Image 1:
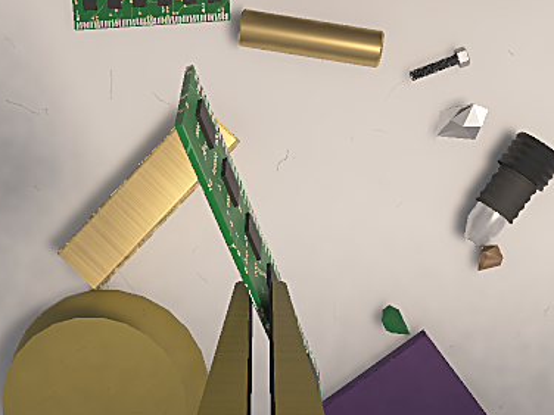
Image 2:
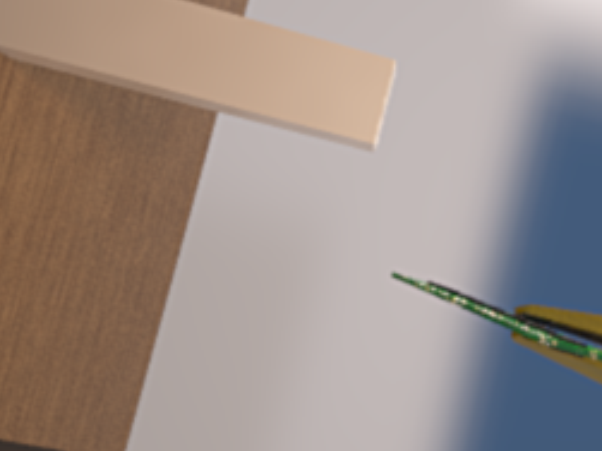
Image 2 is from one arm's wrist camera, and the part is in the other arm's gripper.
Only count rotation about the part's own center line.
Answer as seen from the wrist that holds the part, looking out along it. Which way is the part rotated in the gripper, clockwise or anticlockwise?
Anticlockwise
